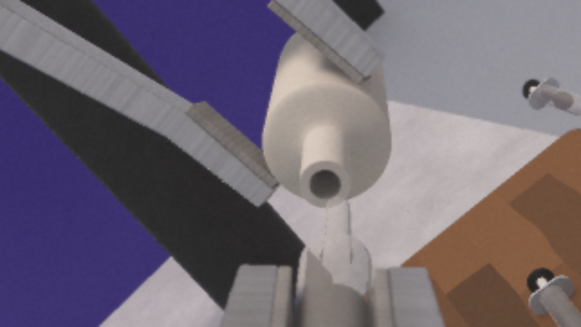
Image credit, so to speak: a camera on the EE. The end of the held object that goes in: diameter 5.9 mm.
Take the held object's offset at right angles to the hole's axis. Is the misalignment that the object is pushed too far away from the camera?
No
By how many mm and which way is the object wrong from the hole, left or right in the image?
2.9 mm right
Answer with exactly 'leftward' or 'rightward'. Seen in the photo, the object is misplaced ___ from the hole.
rightward
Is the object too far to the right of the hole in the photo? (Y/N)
Y
